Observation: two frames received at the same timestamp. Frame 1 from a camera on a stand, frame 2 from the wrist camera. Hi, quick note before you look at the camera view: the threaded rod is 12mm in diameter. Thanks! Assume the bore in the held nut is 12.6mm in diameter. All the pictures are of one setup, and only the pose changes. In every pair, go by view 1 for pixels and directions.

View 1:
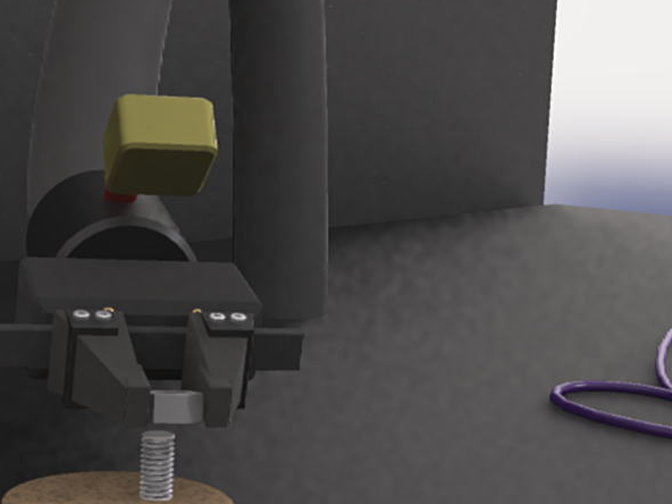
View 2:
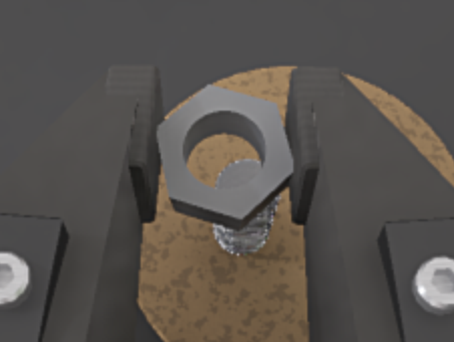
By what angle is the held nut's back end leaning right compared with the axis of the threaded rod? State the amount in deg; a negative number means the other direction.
-0.8
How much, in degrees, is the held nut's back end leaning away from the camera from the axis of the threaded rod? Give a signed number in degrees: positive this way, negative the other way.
7.9
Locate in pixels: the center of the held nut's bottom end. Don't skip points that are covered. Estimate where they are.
(171, 421)
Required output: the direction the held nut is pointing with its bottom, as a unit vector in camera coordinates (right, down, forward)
[-0.03, 1.00, -0.02]

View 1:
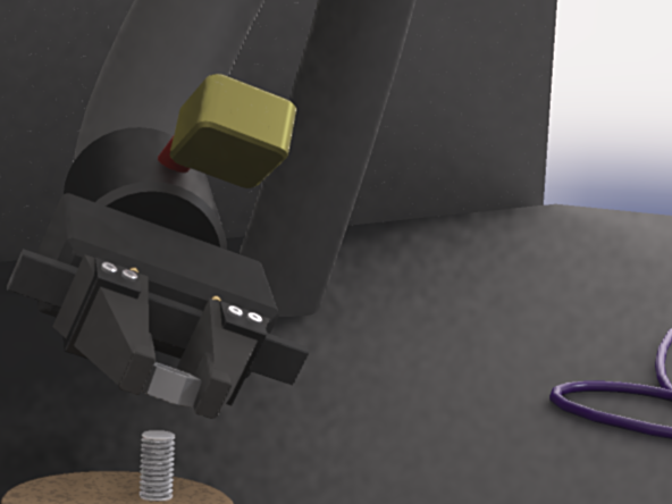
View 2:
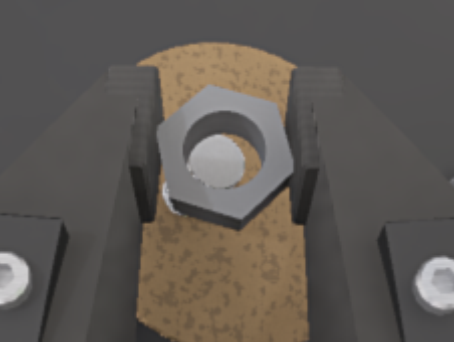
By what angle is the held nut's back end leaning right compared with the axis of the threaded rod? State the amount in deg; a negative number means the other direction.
17.3
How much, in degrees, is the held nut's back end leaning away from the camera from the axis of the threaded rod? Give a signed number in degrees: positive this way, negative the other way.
6.5
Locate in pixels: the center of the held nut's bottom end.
(163, 397)
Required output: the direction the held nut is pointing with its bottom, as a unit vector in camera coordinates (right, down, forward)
[-0.34, 0.94, -0.01]

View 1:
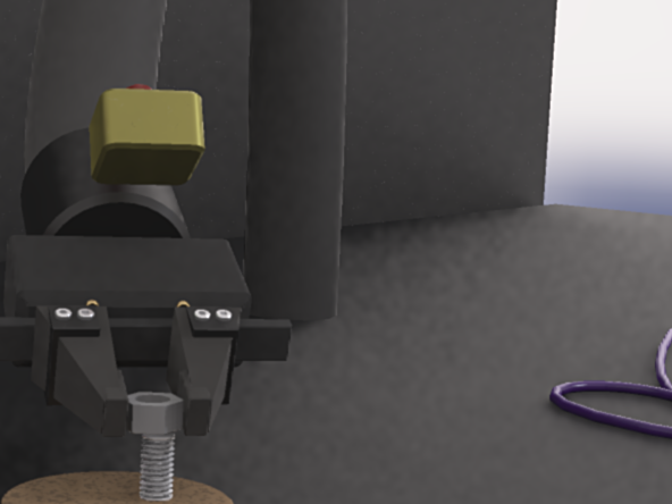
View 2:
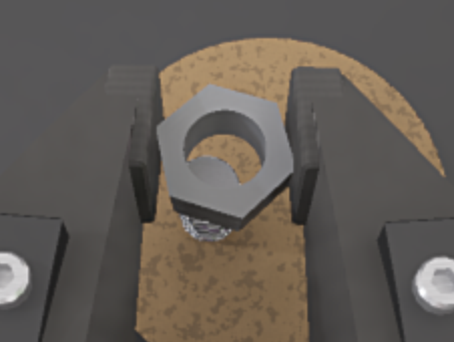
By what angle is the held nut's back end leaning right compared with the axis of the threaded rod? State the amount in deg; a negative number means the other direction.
-0.7
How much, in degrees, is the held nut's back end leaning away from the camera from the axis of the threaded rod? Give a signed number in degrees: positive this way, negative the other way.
-1.3
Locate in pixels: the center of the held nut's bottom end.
(151, 427)
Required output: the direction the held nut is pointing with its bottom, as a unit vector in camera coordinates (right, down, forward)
[-0.04, 0.99, 0.14]

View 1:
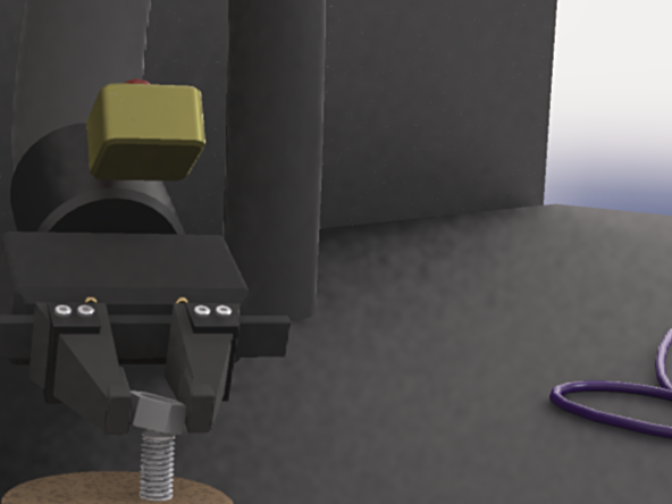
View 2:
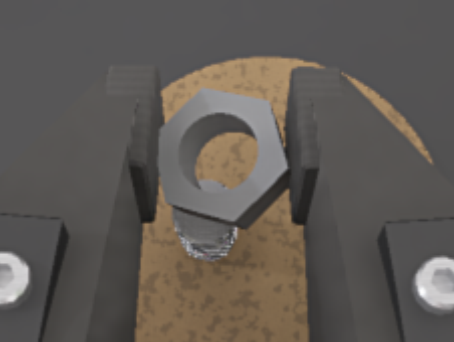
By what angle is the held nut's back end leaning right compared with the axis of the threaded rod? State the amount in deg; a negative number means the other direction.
12.0
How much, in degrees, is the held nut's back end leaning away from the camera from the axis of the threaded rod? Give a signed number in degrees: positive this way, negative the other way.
6.2
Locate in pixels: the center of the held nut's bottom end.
(150, 426)
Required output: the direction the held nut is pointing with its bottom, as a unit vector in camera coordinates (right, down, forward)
[-0.25, 0.97, 0.00]

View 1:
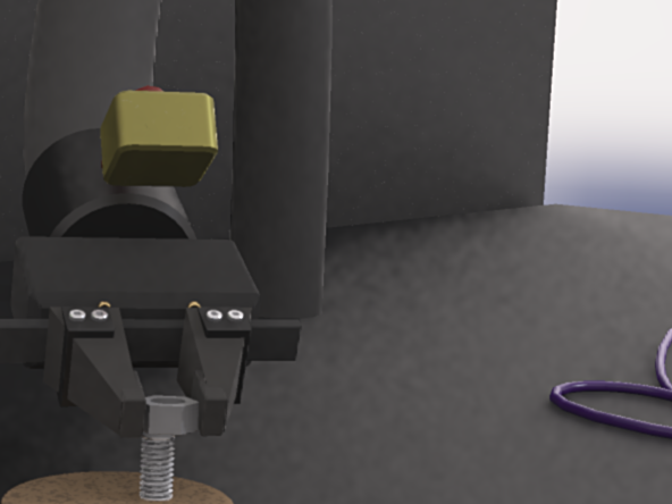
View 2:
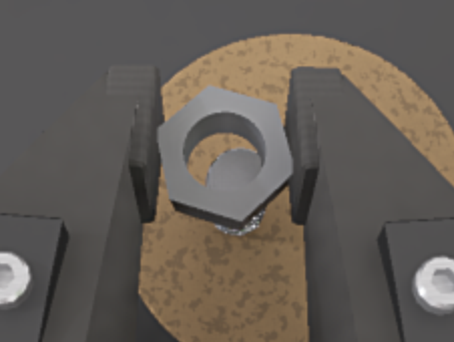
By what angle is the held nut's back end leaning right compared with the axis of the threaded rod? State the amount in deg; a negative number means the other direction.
-0.2
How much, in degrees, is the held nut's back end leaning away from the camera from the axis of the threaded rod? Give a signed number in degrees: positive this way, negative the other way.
2.1
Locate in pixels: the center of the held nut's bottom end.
(166, 429)
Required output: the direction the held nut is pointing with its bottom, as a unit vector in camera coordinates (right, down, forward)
[-0.04, 1.00, 0.09]
